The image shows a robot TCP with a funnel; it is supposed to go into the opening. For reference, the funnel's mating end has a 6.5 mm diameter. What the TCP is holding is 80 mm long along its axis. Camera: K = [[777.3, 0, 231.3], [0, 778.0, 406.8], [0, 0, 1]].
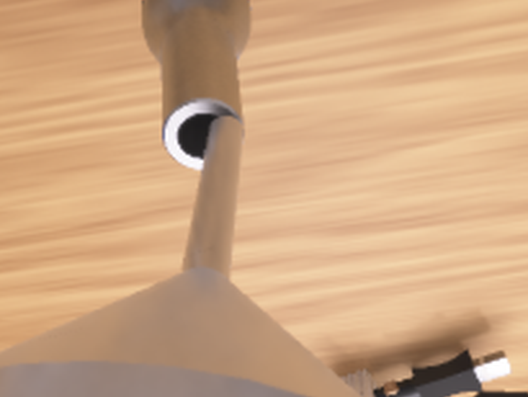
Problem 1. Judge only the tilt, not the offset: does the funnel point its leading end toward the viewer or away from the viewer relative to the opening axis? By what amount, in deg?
0.2° toward
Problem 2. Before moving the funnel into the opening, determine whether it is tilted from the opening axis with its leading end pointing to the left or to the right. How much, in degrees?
8.3° right
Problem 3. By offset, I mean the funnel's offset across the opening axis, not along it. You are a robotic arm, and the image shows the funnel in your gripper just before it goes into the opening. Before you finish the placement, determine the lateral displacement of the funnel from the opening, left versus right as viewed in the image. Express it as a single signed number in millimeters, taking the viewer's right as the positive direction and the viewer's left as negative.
+4 mm
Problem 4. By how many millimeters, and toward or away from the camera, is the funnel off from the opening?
1 mm toward the camera.
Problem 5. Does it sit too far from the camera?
No.
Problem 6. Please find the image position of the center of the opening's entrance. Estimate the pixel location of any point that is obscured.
[203, 136]
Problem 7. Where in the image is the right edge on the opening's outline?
[230, 134]
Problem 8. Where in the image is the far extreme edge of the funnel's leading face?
[227, 145]
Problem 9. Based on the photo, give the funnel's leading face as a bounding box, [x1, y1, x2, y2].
[209, 115, 243, 145]
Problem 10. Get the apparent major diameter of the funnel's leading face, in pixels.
34
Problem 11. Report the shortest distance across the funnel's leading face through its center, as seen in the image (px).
29
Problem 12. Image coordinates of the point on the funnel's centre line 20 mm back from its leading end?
[213, 220]
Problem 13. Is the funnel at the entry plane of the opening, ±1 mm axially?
yes
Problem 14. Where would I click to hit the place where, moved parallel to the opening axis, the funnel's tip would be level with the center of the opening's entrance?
[226, 127]
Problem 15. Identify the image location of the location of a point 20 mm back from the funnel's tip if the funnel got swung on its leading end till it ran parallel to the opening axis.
[234, 219]
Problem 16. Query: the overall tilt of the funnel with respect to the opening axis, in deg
8.3
